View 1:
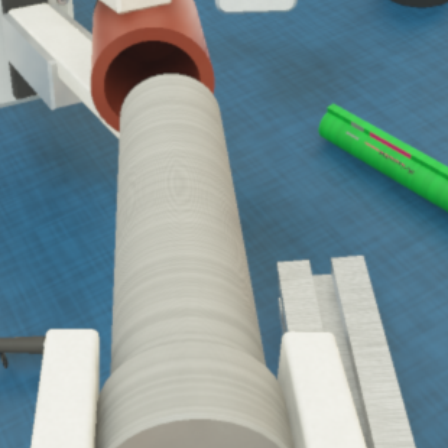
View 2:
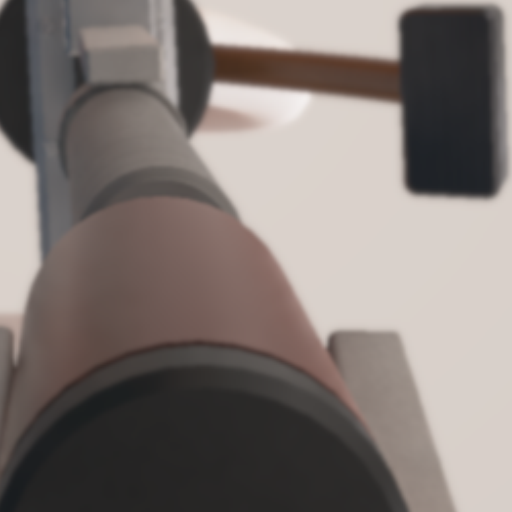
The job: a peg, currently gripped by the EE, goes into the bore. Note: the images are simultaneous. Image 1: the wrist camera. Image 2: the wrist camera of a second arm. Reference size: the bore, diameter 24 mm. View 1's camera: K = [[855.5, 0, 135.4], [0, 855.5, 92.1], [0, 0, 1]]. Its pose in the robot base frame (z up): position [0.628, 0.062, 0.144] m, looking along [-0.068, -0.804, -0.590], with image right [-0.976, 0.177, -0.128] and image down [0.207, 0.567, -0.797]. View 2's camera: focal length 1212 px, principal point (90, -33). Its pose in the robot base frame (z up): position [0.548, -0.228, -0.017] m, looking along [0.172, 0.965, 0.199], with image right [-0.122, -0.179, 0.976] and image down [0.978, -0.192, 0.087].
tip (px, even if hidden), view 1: (169, 115)
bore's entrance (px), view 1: (152, 85)
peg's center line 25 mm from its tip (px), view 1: (174, 175)
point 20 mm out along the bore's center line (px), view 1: (156, 122)
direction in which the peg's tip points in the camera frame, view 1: [0.00, -0.45, 0.89]
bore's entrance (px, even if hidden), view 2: (160, 333)
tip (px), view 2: (162, 255)
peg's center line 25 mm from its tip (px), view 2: (146, 211)
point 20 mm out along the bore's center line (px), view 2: (151, 278)
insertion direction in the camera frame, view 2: [0.00, 0.05, -1.00]
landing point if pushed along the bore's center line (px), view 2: (172, 306)
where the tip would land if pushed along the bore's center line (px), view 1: (164, 80)

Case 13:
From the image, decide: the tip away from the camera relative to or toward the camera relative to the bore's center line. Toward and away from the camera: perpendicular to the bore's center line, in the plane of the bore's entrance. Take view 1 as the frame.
toward

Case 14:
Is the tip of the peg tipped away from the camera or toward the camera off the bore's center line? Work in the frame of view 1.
toward

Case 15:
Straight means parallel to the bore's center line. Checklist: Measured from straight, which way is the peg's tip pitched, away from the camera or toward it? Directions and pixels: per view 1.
The tip is pitched 2° toward the camera.

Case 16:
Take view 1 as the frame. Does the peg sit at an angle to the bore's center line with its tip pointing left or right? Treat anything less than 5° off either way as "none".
none

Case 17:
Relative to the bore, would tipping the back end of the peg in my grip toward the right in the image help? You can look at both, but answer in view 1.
Yes

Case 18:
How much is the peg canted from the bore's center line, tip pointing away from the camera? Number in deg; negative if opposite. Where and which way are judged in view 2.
-1
